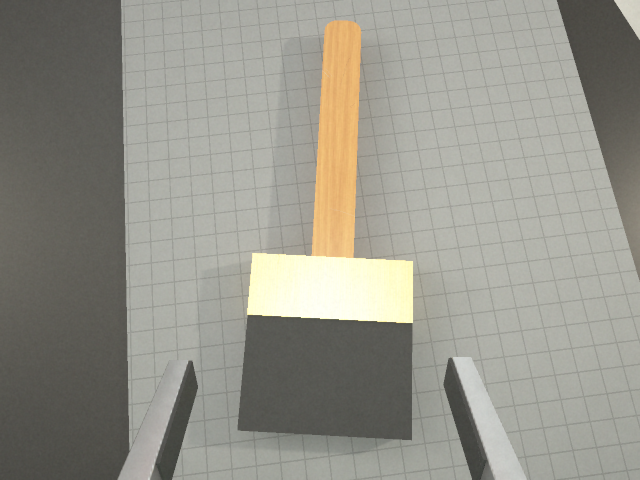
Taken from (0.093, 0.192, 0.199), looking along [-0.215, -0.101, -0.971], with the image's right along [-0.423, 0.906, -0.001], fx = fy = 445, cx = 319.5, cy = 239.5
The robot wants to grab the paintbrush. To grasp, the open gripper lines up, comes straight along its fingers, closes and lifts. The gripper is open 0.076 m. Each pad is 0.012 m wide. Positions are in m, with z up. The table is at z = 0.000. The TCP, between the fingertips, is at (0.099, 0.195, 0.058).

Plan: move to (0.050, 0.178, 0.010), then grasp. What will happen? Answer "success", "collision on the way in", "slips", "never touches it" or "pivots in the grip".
success

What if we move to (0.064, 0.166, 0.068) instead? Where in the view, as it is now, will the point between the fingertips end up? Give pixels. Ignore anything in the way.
(282, 223)

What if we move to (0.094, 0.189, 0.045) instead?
(310, 350)
